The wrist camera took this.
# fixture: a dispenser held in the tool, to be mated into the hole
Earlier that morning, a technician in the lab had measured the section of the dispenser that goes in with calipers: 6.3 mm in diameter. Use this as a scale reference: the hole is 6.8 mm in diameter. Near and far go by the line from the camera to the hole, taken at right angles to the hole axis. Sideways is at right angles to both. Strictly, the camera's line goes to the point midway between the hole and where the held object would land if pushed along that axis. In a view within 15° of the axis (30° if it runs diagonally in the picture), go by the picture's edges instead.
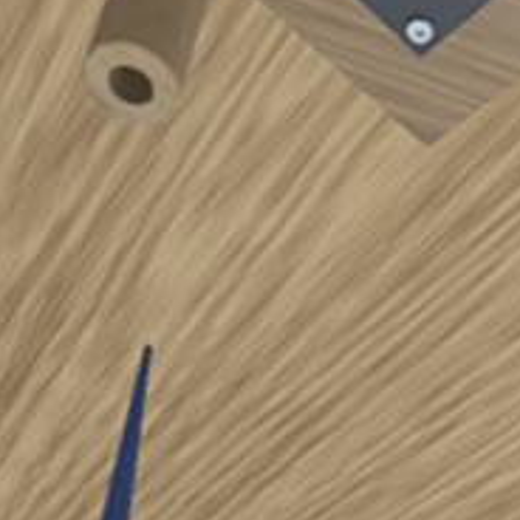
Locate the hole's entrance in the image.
(130, 85)

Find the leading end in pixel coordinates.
(148, 346)

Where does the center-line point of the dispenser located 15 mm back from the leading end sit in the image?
(130, 437)

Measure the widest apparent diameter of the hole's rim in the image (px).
51

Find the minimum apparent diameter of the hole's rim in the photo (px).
36

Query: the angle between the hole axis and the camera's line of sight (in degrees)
42

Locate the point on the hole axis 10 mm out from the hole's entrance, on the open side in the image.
(115, 134)

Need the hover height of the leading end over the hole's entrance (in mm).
31.9

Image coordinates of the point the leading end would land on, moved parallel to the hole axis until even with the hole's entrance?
(191, 187)

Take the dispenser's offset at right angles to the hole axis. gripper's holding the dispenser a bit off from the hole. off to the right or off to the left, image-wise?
to the right

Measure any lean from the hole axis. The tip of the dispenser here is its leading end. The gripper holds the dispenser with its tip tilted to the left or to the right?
The tip is tilted to the left.

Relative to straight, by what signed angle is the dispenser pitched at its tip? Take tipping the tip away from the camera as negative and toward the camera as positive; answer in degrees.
+4°

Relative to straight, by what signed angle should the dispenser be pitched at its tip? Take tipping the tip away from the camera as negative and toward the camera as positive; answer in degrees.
-4°

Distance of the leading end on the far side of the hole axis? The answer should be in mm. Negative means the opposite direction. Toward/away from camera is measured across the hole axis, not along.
14.4

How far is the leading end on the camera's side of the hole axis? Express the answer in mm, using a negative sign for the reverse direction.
-14.4
